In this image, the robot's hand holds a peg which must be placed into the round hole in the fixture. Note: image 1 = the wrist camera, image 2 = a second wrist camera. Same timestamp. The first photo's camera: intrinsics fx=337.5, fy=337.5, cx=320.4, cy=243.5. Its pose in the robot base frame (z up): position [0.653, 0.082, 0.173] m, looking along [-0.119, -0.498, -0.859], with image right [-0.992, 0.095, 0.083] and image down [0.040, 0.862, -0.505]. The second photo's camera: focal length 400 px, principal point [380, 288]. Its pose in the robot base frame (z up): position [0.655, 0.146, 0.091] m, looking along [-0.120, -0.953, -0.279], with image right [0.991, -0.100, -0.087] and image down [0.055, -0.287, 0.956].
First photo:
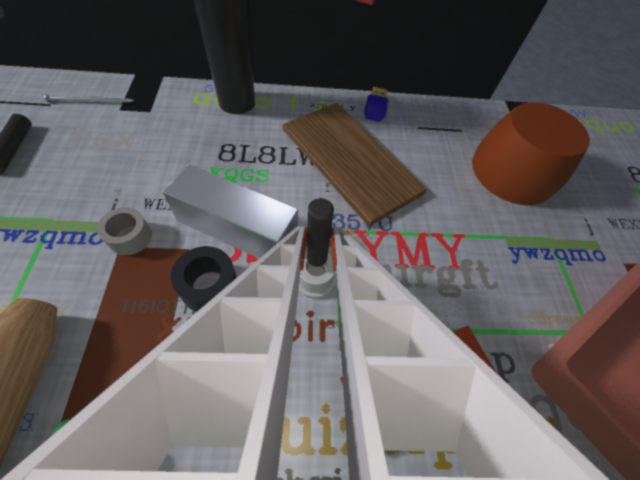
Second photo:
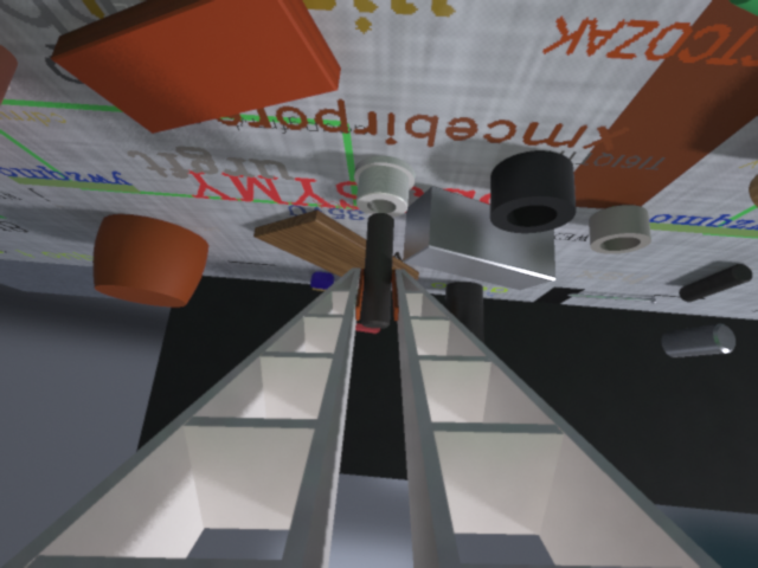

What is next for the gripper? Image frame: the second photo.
Tilt the peg's rear end 2.0° left, pivoting on its leading end. Shift the peg 2.7 mm to the near side. Then guide it straight in.
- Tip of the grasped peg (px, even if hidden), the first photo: [317, 258]
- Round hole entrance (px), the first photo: [316, 266]
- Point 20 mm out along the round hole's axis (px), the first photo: [319, 247]
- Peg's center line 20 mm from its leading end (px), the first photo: [318, 238]
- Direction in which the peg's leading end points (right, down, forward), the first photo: [-0.05, 0.51, 0.86]
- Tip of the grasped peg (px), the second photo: [381, 217]
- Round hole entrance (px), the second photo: [381, 206]
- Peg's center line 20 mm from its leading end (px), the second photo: [378, 264]
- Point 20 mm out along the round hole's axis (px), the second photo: [377, 253]
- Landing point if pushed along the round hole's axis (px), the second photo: [381, 209]
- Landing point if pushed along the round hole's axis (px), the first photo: [316, 261]
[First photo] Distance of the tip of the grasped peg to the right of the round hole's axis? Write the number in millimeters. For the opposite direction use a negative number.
-0.4
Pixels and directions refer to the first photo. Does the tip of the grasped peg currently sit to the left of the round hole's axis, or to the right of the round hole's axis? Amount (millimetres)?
Left, 0.4 mm
